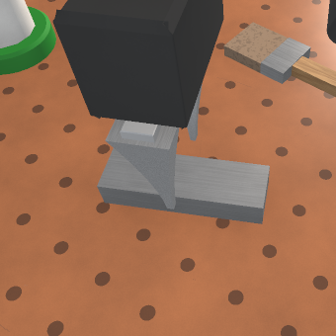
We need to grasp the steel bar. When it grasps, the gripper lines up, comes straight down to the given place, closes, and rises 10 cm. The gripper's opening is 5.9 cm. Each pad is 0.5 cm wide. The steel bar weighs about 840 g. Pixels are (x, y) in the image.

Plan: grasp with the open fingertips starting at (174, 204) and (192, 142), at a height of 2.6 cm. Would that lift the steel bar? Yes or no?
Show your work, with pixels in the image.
Way in: clear.
Between the pads: nothing. They close 0.3 cm short of it.
Answer: No
